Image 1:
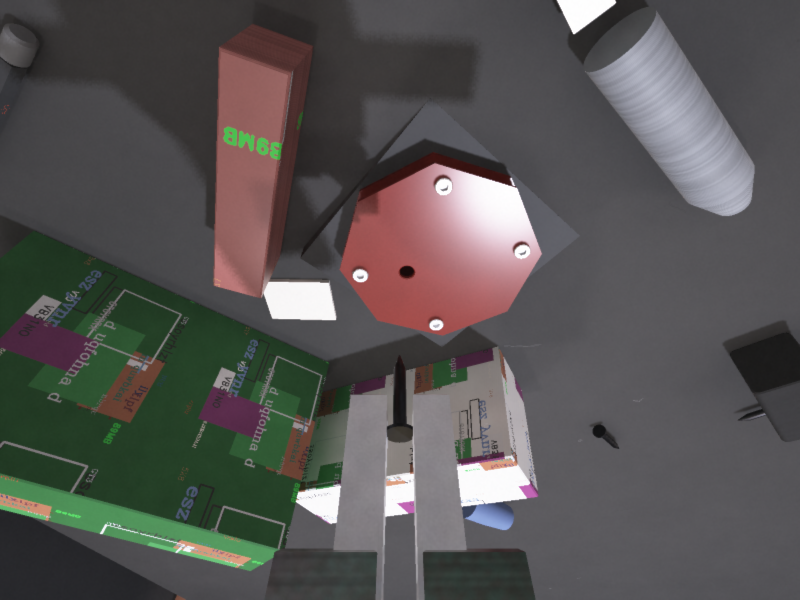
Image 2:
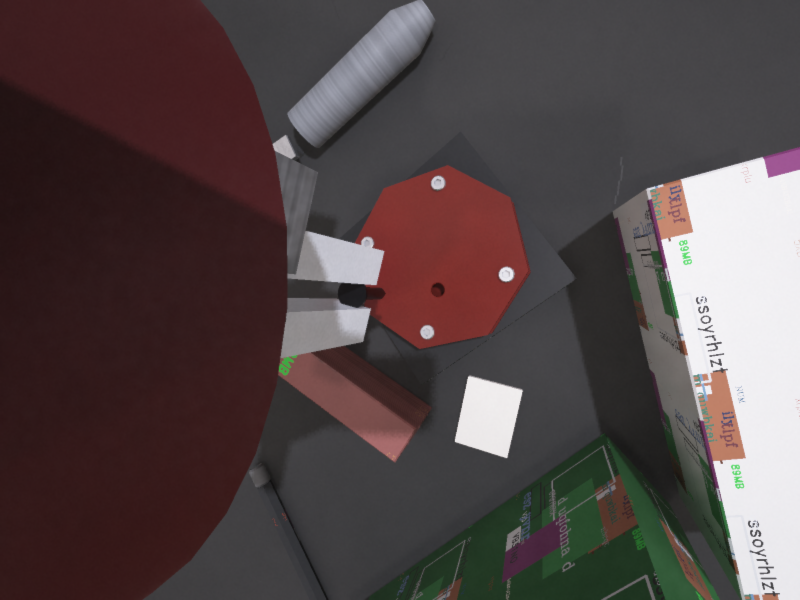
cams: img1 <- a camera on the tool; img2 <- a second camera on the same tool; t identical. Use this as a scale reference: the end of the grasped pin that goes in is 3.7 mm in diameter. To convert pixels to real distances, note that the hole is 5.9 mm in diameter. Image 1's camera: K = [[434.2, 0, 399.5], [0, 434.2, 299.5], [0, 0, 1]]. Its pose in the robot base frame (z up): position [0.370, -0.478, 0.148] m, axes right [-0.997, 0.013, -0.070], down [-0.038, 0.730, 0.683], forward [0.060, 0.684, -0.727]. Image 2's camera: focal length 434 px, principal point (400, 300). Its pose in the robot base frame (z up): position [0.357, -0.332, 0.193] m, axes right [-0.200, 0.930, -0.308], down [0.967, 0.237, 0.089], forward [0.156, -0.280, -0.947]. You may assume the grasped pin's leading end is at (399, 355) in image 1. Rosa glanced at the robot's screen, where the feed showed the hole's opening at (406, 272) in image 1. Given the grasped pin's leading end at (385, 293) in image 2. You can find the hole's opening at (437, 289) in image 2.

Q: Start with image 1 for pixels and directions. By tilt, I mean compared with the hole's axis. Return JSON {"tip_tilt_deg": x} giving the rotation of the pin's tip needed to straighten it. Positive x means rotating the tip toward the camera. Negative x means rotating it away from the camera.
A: {"tip_tilt_deg": -5}
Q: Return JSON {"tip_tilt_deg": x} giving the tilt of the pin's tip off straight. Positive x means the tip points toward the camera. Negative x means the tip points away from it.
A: {"tip_tilt_deg": 5}
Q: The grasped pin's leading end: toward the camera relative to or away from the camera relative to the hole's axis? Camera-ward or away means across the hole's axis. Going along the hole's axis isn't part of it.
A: toward
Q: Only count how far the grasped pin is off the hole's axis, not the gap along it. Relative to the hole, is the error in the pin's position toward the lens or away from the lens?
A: Toward the lens
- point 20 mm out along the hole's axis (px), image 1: (407, 304)
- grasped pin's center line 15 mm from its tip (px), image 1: (399, 397)
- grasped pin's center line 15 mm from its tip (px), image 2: (367, 293)
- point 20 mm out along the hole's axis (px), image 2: (421, 288)
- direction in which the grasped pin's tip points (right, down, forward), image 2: [0.30, -0.02, 0.96]
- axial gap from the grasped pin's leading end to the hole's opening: 47.6 mm
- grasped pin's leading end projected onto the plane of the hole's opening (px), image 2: (430, 295)
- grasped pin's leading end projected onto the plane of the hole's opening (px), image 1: (399, 267)
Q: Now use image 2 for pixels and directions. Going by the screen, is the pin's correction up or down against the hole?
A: The correction is up on the screen.
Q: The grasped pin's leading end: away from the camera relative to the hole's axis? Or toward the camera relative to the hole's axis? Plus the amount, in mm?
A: 2.9 mm away
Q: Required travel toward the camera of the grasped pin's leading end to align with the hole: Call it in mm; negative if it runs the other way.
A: 2.9
